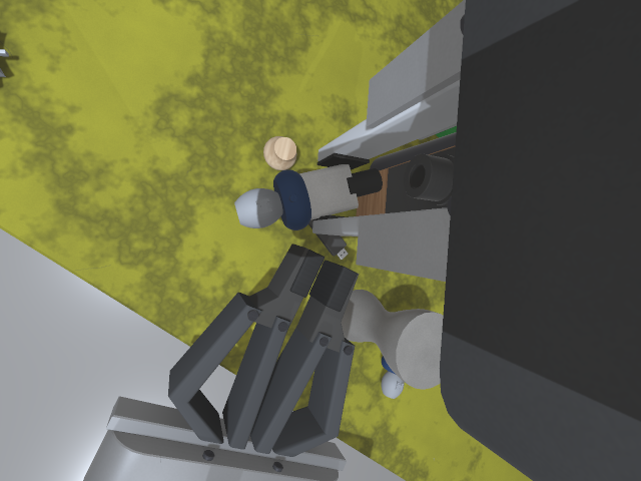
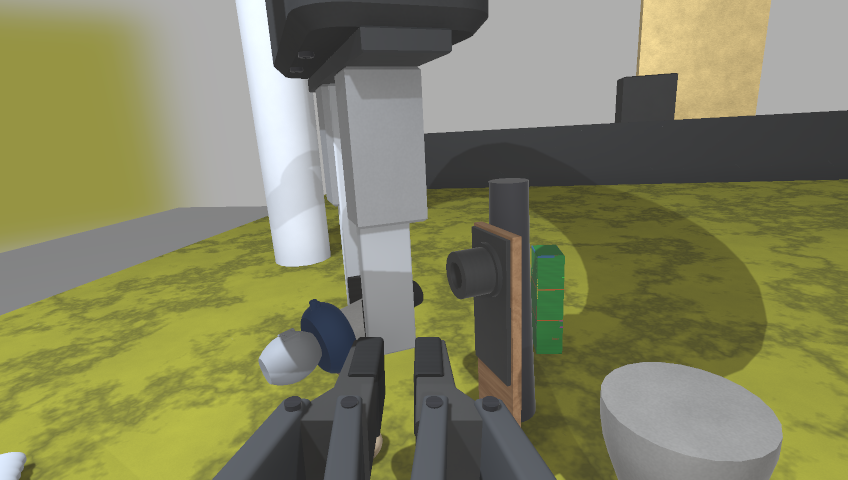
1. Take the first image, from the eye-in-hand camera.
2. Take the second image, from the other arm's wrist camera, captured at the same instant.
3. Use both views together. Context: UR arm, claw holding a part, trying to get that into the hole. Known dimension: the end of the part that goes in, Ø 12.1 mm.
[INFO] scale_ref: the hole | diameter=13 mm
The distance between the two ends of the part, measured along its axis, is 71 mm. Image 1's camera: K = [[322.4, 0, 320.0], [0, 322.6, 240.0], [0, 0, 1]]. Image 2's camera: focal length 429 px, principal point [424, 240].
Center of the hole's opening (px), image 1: [416, 176]
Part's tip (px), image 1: [377, 179]
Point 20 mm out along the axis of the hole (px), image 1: [384, 170]
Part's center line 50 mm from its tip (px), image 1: [282, 202]
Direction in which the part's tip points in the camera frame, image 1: [0.94, -0.26, 0.23]
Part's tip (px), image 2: [415, 291]
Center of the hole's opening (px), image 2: [455, 275]
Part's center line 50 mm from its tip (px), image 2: [317, 343]
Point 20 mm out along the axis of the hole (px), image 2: [416, 283]
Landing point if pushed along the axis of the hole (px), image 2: [460, 282]
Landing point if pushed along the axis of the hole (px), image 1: [413, 185]
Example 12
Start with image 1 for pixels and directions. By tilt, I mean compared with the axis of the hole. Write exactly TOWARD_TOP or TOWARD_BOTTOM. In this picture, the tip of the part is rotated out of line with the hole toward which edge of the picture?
TOWARD_TOP
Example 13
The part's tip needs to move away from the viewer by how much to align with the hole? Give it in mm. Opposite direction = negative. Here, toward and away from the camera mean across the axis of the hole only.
-0.7
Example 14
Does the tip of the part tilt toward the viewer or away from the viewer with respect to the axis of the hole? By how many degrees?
Toward, 3 degrees
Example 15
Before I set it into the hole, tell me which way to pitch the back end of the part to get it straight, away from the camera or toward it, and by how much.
Toward the camera by 3°
